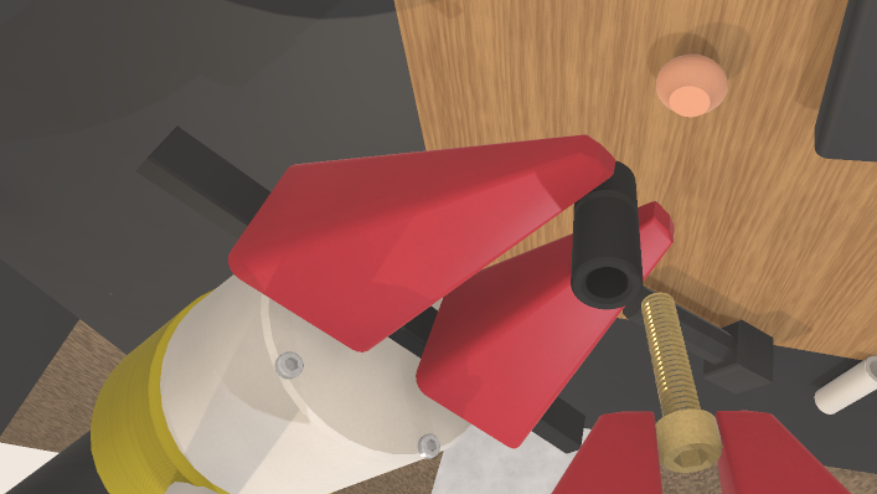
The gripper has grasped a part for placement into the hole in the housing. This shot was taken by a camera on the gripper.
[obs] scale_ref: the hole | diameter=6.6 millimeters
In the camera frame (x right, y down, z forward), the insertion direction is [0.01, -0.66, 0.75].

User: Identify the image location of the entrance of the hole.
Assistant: [607, 285]
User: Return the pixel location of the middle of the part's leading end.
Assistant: [657, 303]
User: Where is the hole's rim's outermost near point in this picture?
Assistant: [605, 269]
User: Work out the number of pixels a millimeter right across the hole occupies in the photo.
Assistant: 6.6
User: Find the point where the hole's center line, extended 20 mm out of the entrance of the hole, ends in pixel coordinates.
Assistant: [608, 394]
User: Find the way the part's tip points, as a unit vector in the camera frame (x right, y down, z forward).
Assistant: [-0.09, -0.69, 0.72]
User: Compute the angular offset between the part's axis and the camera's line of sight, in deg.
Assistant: 49.3
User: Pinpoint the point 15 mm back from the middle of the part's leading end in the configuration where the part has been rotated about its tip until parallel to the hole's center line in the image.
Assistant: [665, 387]
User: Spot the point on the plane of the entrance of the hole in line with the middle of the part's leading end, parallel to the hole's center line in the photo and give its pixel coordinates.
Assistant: [655, 280]
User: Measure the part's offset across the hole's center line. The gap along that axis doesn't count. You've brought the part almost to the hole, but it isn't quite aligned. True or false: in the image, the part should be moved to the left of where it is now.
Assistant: True
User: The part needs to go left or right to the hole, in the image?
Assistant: Left
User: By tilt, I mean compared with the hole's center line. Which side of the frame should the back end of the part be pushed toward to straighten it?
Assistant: Left
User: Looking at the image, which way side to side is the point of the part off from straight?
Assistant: Left
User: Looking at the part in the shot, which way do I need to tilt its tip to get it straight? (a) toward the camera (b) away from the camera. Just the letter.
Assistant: b
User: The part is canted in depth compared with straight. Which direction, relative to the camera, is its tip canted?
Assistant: Toward the camera
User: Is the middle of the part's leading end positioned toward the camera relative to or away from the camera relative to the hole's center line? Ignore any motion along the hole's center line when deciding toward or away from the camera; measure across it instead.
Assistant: toward
